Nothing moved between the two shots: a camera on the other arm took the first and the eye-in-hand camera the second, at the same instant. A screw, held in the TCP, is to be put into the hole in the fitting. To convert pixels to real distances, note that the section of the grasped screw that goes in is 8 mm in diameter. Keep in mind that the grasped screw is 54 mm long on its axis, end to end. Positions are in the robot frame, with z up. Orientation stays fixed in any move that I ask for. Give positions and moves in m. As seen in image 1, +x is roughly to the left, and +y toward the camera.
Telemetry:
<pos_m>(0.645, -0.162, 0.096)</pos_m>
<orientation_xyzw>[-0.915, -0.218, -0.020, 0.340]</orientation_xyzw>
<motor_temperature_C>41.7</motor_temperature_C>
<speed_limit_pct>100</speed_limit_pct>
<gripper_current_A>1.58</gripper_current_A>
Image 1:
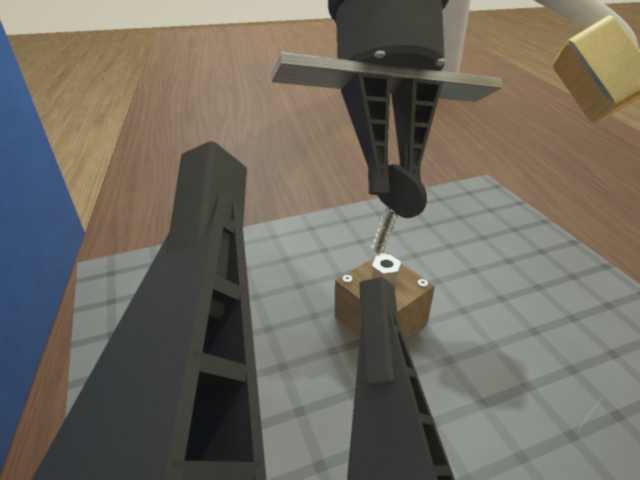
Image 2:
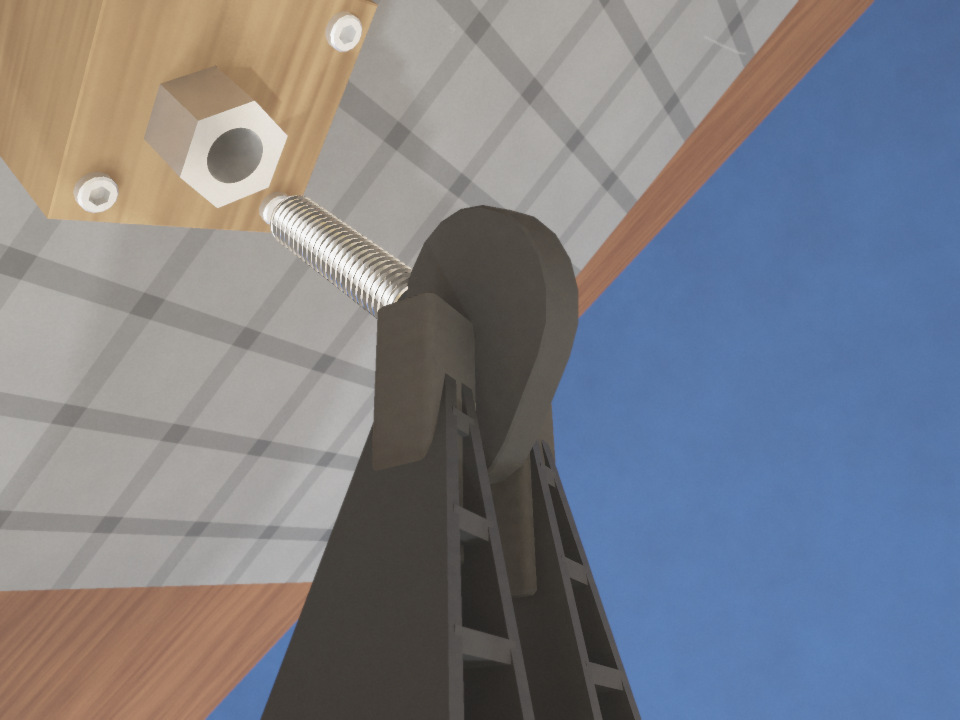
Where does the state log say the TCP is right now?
(0.645, -0.162, 0.096)

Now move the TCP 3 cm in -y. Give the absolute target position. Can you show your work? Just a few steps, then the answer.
Now at (0.645, -0.162, 0.096)
Move by (0.000, -0.030, 0.000)
x: 0.645 + 0.000 = 0.645
y: -0.162 - 0.030 = -0.192
z: 0.096 + 0.000 = 0.096
Answer: (0.645, -0.192, 0.096)
